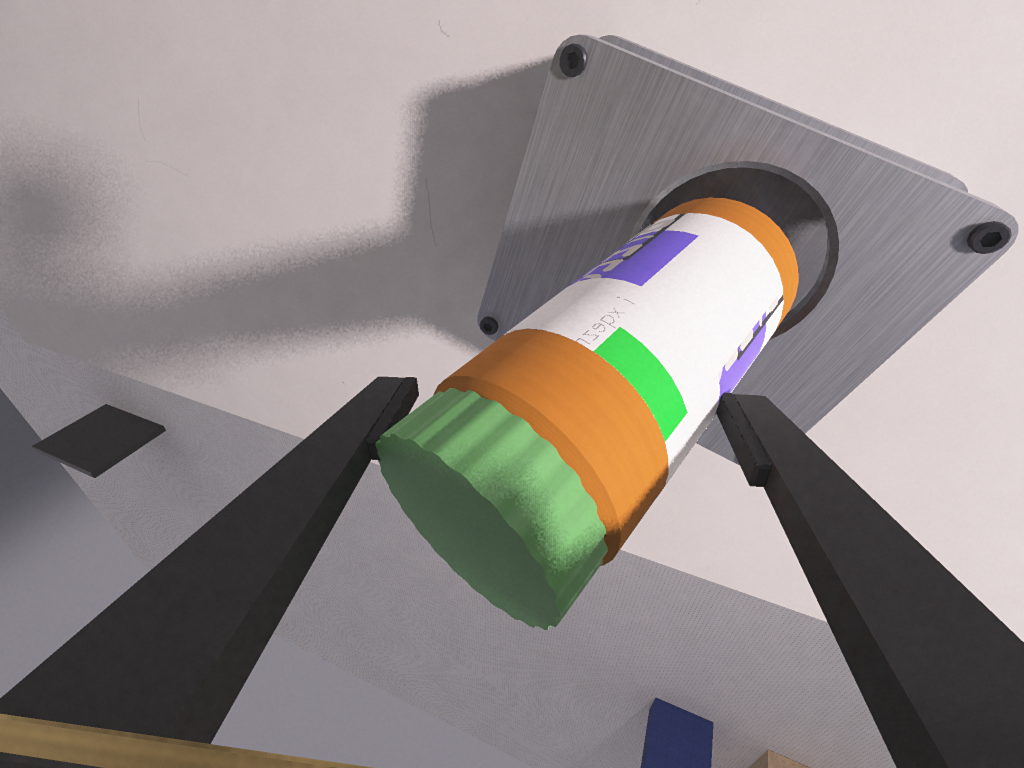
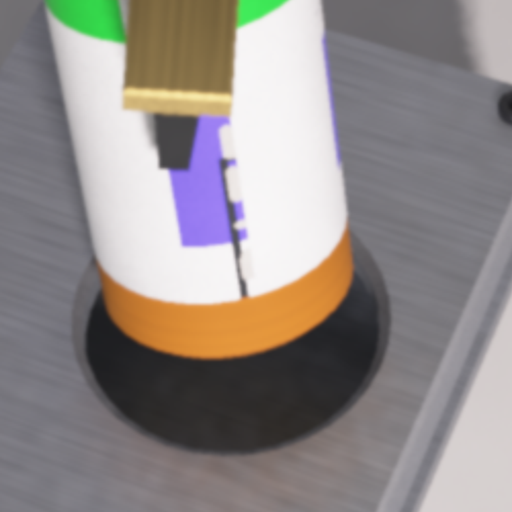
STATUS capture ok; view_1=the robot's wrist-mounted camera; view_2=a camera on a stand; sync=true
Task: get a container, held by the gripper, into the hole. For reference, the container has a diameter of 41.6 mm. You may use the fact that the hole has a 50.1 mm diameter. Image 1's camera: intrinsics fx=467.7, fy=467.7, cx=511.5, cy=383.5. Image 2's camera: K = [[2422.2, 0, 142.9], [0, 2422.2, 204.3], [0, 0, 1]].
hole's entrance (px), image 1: [722, 265]
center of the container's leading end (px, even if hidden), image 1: [713, 273]
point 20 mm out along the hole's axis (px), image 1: [718, 295]
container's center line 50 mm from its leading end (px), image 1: [616, 372]
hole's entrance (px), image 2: [230, 316]
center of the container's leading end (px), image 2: [229, 286]
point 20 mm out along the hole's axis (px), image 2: [225, 248]
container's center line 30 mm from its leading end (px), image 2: [205, 137]
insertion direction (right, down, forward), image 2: [0.07, 0.58, 0.81]
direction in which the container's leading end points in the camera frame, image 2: [0.15, 0.81, 0.57]
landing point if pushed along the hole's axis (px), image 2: [230, 307]
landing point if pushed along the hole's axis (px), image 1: [715, 265]
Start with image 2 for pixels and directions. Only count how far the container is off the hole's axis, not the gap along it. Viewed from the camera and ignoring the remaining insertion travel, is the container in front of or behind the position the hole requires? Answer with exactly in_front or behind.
behind
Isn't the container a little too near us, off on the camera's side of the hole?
No
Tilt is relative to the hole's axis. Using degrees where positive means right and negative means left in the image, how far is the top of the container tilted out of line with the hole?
-4°
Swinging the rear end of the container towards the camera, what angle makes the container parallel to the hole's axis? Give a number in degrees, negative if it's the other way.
+19
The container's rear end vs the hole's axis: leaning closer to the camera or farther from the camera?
farther
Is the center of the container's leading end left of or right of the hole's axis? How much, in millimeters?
right, 0.2 mm
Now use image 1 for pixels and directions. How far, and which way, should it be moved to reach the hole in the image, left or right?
1.9 mm right
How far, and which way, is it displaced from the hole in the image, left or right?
1.9 mm left
